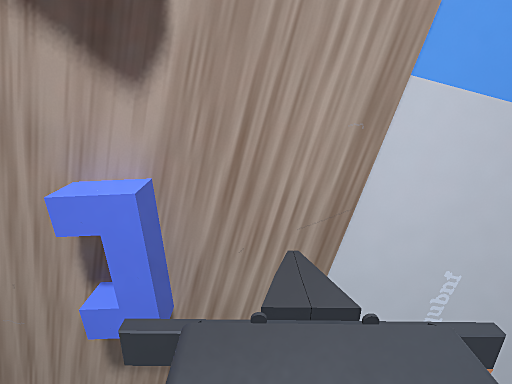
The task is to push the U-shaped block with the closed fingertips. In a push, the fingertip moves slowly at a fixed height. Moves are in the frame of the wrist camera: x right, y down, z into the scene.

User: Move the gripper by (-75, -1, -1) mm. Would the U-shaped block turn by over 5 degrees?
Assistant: No.
